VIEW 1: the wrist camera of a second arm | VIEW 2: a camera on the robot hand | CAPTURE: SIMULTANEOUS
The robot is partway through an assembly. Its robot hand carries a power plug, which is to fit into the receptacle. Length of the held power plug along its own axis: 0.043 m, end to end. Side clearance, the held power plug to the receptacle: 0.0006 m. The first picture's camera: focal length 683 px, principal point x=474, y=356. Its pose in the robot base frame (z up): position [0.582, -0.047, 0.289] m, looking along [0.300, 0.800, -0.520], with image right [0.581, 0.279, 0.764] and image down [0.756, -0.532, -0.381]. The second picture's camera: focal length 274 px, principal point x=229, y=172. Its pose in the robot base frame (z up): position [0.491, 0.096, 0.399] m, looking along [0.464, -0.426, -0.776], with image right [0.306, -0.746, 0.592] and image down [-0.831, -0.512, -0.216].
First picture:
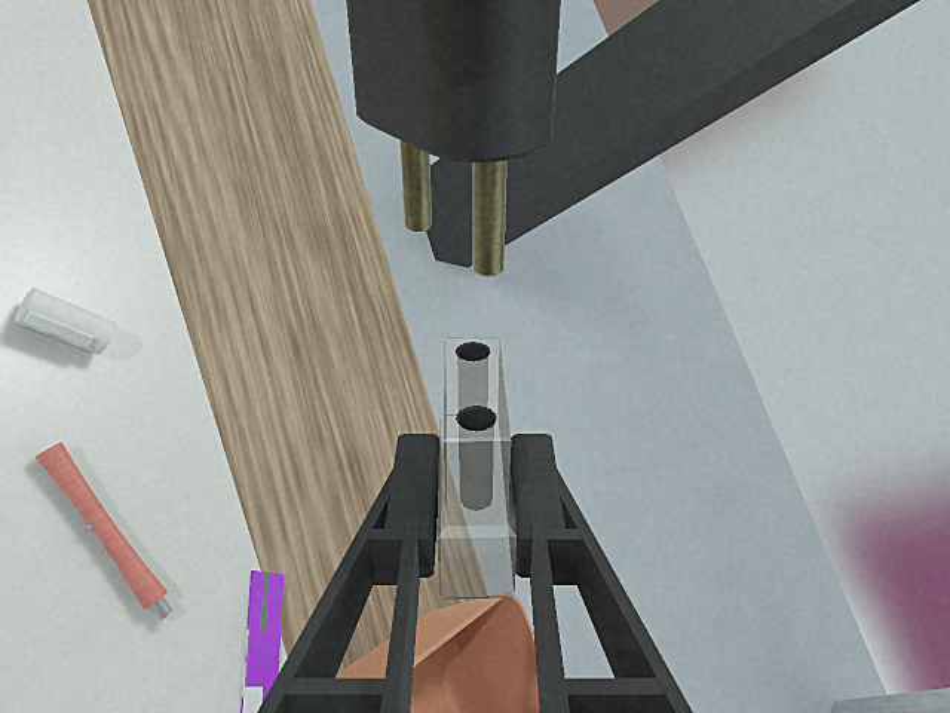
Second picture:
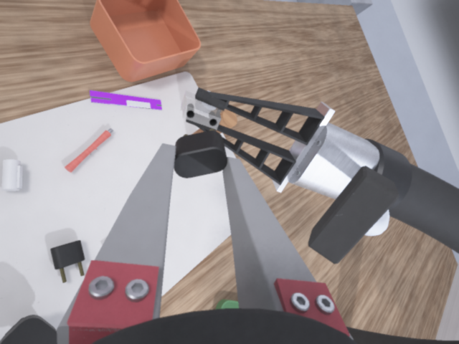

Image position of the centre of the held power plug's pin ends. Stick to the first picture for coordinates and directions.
x=451, y=248

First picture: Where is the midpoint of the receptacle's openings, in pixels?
x=474, y=382

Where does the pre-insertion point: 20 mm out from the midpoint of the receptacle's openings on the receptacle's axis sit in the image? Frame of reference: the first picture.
x=474, y=275

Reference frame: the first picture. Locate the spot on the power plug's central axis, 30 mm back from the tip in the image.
x=447, y=28

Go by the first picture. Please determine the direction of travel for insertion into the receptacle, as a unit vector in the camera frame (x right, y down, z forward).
[0.00, 0.83, 0.55]

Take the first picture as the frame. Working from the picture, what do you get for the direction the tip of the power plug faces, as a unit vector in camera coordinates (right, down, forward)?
[0.00, 0.83, 0.55]

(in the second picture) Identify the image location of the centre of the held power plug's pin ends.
x=199, y=133

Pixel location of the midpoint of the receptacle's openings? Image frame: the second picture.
x=201, y=118

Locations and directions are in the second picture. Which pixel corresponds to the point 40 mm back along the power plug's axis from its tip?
x=200, y=161

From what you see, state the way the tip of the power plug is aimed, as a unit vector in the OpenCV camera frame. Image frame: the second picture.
[-0.11, -0.53, 0.84]

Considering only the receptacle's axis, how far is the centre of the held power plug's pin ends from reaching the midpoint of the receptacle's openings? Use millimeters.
23.7 mm

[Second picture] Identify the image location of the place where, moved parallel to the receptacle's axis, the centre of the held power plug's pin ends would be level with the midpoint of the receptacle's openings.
x=198, y=121

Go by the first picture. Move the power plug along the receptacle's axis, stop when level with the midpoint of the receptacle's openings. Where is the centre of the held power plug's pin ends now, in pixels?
x=454, y=376

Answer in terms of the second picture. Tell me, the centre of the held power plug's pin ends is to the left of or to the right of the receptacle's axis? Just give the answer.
left

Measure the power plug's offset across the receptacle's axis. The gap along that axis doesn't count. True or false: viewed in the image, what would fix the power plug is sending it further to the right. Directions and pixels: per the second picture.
True

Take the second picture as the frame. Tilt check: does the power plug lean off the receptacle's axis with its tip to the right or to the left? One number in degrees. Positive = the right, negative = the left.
0

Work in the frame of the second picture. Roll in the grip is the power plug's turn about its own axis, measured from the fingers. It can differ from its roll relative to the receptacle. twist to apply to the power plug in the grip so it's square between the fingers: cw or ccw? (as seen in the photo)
cw

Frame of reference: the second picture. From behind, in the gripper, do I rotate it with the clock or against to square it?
with

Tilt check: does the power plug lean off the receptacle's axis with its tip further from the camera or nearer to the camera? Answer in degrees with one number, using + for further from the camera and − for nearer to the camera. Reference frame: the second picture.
0

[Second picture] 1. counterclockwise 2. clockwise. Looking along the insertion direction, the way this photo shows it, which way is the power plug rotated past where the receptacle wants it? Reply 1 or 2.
1

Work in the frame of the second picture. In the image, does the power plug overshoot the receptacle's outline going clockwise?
No.

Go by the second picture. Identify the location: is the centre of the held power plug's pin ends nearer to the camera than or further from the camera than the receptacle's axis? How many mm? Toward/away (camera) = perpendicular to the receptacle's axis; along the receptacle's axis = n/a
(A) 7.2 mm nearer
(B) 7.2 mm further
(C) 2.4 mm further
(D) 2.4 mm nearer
C

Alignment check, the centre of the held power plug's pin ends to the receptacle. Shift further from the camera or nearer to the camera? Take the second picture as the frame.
nearer

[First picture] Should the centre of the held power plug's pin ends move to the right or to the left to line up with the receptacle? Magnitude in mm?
right, 3.5 mm

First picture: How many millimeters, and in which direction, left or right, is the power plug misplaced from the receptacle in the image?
3.5 mm, left
